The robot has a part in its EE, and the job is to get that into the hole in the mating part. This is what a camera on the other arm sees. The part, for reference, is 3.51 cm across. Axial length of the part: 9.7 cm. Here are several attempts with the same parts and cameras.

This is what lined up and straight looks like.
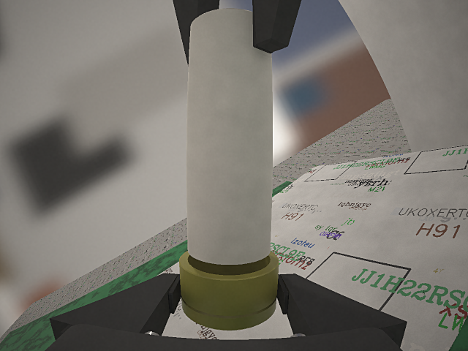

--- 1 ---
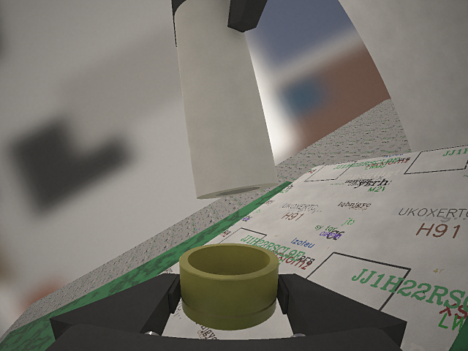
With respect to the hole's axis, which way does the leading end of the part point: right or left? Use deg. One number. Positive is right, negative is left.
10

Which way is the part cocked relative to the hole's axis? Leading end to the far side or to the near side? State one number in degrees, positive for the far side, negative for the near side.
-12

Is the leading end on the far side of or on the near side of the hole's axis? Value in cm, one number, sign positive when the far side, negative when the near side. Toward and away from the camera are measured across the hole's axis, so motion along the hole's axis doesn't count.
0.32
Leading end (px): x=237, y=191
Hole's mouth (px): x=229, y=258
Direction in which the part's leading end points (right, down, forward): [0.17, 0.97, -0.15]
